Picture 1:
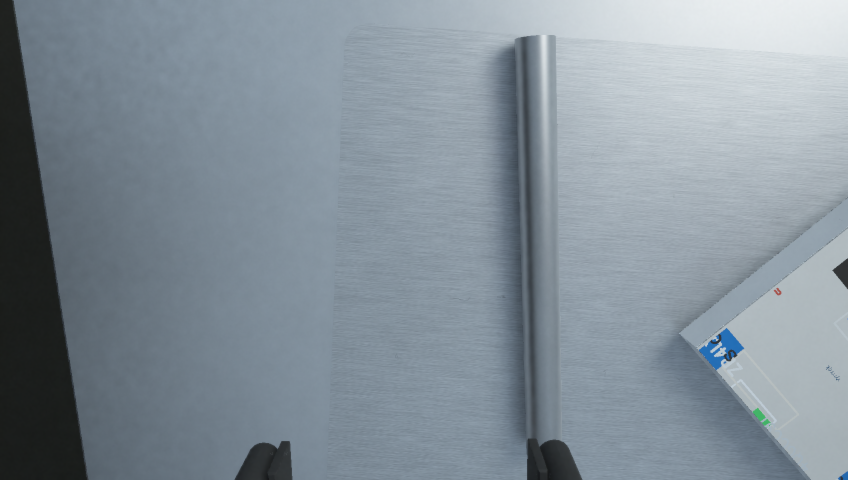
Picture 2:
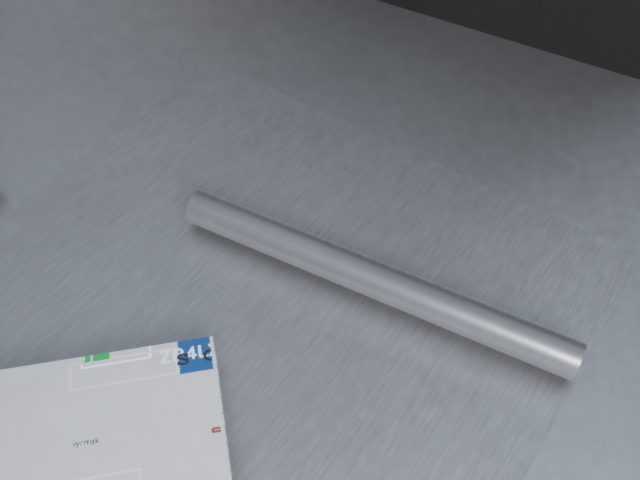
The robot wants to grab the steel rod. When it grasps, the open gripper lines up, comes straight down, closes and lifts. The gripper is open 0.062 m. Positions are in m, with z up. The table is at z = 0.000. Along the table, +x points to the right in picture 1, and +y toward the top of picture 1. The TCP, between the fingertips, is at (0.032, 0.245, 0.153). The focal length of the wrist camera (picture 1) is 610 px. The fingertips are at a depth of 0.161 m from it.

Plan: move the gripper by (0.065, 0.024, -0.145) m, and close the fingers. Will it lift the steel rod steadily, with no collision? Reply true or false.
true
